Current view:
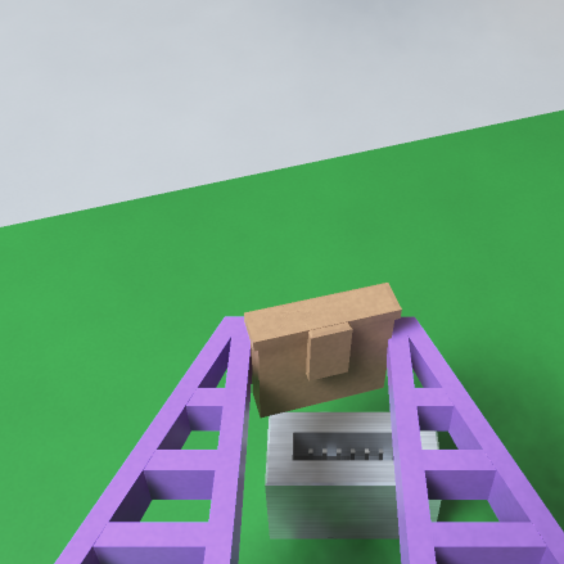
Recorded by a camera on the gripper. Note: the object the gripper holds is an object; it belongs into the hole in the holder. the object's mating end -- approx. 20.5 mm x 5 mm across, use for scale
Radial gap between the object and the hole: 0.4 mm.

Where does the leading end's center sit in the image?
(318,390)

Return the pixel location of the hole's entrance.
(353,446)

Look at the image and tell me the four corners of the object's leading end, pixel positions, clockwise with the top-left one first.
(252,393), (372,364), (383,388), (260,419)

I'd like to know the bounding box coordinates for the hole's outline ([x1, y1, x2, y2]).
[292, 432, 415, 460]

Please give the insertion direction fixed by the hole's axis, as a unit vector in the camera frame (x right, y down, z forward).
[0.00, 0.74, 0.67]

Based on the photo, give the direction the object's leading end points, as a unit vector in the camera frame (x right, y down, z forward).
[-0.04, 0.72, 0.69]

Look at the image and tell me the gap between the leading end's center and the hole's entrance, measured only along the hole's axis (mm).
16.8 mm

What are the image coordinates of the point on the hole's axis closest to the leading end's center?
(356,388)

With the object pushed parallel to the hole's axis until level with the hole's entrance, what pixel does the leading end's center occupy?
(318,448)

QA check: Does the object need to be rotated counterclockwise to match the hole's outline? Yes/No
No

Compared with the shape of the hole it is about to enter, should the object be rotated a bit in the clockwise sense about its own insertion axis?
Yes

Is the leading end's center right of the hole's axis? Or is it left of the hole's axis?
left

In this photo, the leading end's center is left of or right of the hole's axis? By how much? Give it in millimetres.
left, 6.1 mm

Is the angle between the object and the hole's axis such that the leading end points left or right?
left

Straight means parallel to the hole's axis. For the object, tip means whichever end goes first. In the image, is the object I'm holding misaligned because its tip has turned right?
No

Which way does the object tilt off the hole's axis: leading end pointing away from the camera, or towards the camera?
away

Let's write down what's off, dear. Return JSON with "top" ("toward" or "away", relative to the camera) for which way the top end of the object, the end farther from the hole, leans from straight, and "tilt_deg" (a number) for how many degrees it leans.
{"top": "toward", "tilt_deg": 2}

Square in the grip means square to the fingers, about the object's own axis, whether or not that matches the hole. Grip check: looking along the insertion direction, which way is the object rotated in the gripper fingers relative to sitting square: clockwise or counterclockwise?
Counterclockwise

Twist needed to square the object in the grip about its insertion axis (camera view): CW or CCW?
CW

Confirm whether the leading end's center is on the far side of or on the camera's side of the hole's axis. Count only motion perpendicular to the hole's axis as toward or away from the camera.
camera's side

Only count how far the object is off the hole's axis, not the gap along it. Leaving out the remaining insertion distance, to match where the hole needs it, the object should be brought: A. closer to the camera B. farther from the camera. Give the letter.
B
